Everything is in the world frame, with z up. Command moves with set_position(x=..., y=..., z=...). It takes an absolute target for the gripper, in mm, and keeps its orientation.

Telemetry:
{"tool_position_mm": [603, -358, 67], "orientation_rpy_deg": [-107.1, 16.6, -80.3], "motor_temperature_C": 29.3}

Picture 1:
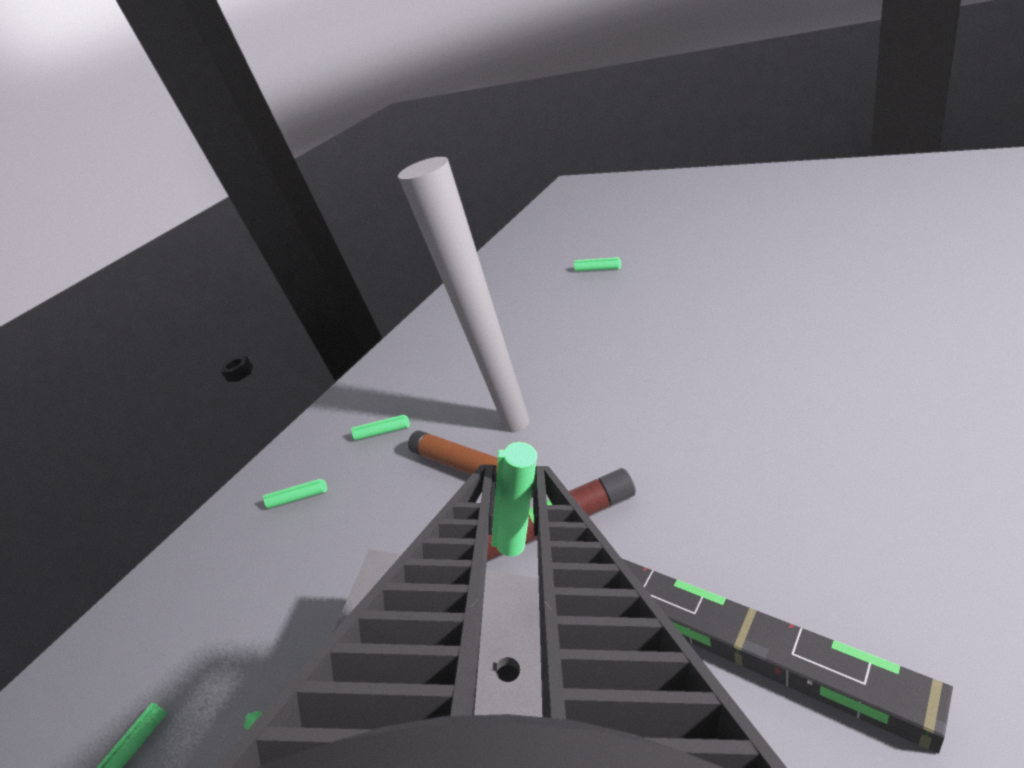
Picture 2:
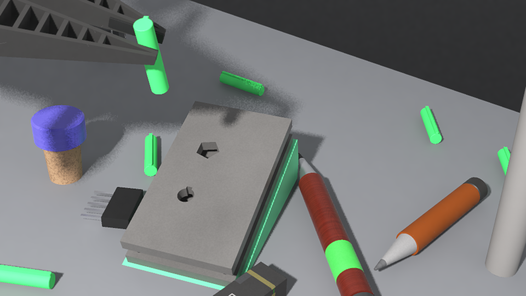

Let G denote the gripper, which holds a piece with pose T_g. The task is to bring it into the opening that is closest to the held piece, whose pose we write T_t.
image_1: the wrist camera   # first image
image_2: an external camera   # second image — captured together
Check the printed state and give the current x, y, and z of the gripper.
[603, -358, 67]

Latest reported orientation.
[-107.1, 16.6, -80.3]

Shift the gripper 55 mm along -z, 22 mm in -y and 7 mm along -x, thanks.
set_position(x=596, y=-380, z=12)
